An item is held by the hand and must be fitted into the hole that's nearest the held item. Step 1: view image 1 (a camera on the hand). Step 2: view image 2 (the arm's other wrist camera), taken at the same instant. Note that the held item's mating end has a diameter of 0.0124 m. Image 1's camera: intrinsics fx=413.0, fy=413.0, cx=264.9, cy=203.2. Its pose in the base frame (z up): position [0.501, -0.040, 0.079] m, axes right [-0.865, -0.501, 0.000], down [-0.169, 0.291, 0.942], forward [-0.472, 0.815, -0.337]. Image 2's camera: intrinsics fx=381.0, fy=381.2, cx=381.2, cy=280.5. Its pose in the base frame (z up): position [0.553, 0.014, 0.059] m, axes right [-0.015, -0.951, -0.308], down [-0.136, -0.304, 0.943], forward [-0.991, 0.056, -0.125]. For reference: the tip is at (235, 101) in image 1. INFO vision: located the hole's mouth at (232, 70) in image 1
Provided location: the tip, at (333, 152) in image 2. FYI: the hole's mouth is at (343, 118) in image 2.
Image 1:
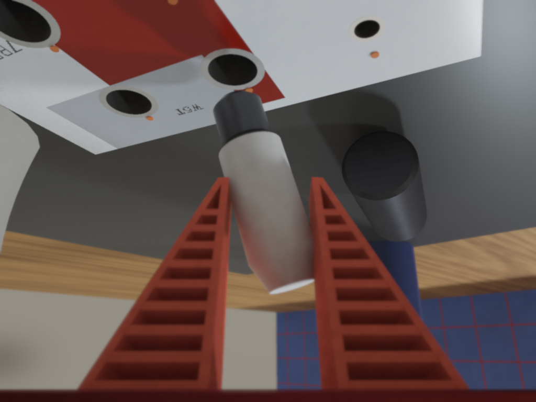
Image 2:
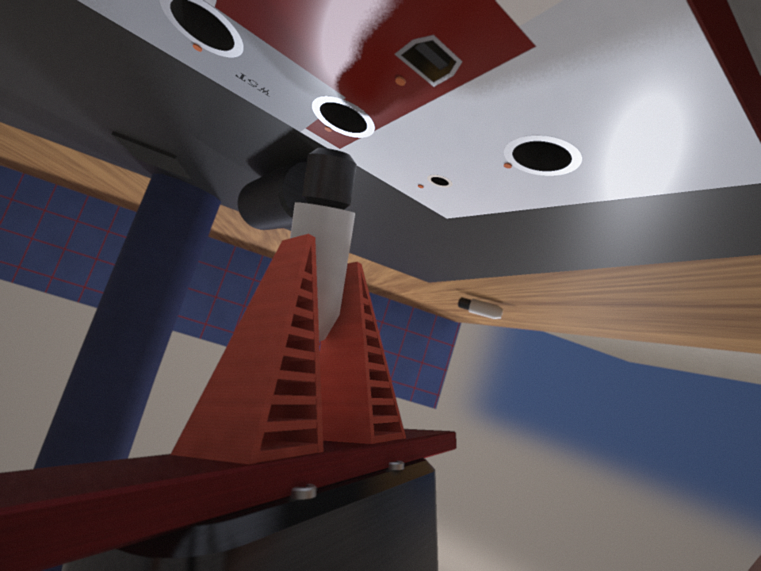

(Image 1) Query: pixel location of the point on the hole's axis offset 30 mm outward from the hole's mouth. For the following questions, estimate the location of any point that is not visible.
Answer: (229, 177)
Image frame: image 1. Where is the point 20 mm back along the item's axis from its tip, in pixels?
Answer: (256, 171)
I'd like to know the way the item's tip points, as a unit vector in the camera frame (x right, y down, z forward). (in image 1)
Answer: [-0.28, -0.91, 0.32]
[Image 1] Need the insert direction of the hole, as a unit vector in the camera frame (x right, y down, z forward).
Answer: [0.00, -0.94, 0.34]
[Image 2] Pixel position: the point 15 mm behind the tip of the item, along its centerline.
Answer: (324, 212)
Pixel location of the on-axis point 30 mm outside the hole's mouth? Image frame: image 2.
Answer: (304, 227)
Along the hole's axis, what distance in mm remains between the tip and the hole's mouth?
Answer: 9.2 mm
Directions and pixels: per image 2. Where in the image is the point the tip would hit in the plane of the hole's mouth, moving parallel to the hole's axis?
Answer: (345, 120)
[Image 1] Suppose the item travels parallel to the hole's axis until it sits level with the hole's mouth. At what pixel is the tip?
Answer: (236, 70)
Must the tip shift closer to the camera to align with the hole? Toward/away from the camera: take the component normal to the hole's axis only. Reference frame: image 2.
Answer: Yes
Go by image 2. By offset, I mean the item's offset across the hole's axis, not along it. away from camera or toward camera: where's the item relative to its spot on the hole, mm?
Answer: away from camera, 0.7 mm
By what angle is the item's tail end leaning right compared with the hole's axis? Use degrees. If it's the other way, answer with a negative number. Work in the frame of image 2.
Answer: 11.4
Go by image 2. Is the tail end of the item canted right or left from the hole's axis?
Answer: Right
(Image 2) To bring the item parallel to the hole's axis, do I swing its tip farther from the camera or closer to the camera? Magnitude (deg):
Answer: 11.3° farther
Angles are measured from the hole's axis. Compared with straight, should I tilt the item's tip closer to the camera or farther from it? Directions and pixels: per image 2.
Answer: Farther from the camera.
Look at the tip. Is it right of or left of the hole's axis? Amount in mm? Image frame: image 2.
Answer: 0.6 mm right
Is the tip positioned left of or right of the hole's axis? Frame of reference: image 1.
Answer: Right
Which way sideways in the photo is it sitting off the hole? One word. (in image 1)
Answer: right
